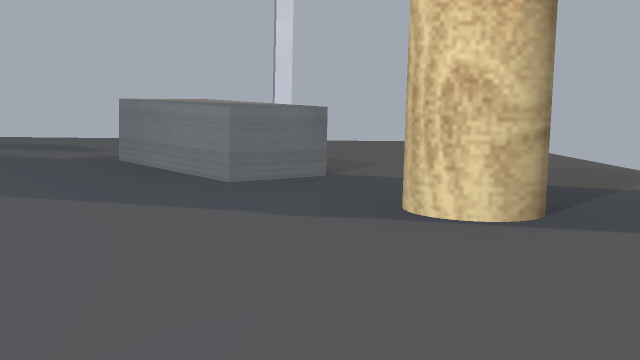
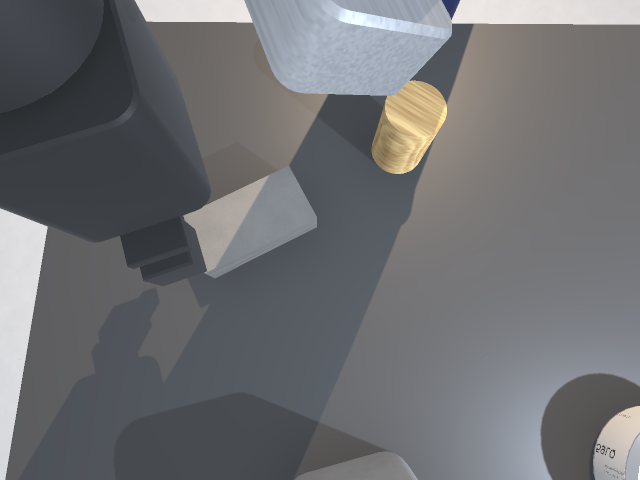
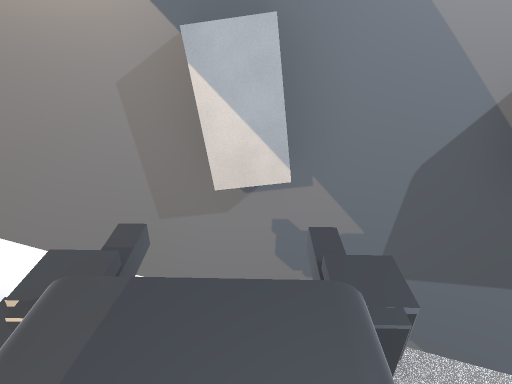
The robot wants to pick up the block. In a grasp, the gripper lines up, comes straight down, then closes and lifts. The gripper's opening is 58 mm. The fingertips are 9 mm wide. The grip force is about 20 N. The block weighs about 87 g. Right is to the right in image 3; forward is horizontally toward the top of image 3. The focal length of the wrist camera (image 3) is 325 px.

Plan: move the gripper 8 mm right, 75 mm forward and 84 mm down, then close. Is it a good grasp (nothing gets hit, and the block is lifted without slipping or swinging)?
No.

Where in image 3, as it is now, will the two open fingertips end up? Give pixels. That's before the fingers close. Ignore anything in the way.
(191, 2) and (312, 4)

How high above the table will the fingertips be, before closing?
10 mm

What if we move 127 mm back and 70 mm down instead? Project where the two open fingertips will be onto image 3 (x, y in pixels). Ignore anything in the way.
(204, 316) and (282, 317)

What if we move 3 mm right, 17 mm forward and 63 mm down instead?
(186, 133) and (299, 135)

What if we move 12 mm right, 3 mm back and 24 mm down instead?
(193, 206) and (326, 209)

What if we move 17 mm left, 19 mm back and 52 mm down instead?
(151, 204) and (259, 206)

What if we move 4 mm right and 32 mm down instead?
(179, 191) and (307, 193)

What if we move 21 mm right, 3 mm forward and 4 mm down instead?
(205, 221) and (361, 224)

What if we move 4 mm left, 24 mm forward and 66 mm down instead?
(173, 117) and (287, 119)
